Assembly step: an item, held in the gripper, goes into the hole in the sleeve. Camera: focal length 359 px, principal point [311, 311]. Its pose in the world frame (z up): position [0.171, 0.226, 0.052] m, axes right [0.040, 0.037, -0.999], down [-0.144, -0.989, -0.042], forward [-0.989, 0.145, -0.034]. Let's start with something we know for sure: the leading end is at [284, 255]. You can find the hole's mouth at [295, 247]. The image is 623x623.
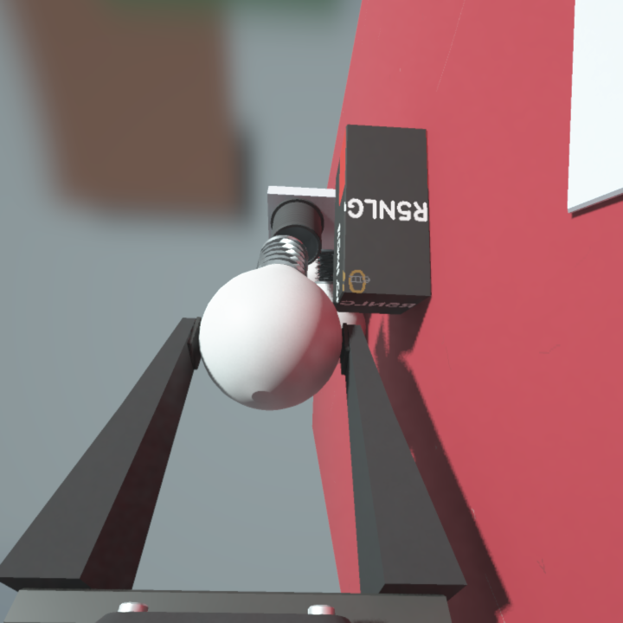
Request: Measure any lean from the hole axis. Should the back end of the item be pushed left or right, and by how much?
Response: Right, 2°
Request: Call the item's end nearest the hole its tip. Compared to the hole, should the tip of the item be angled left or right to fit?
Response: Left.
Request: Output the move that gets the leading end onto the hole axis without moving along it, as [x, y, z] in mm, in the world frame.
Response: [-9.1, -7.2, -5.3]
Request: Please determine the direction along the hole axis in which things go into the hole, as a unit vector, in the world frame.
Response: [-0.62, 0.78, 0.00]
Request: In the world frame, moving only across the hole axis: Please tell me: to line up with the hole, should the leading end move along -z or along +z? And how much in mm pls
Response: -z, 5.3 mm
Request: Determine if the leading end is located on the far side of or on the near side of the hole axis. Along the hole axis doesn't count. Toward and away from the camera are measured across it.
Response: Near side
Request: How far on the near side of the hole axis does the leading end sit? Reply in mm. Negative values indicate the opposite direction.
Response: +11.3
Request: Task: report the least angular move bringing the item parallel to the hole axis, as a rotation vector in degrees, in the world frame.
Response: [1, 1, 0]
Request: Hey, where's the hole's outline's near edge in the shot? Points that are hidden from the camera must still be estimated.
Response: [297, 227]
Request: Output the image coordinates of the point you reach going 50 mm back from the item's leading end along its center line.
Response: [274, 321]
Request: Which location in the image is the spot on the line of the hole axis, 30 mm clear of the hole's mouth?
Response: [293, 277]
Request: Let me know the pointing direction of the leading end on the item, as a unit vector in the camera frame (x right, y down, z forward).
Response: [0.03, -0.69, 0.73]
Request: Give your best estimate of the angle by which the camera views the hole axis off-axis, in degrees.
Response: 33 degrees
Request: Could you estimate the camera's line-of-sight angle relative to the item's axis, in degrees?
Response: 35 degrees
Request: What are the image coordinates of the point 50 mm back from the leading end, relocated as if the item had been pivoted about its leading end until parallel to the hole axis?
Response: [277, 321]
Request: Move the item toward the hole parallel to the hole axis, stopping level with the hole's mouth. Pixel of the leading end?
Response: [287, 229]
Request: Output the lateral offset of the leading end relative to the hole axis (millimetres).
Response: 12.7 mm
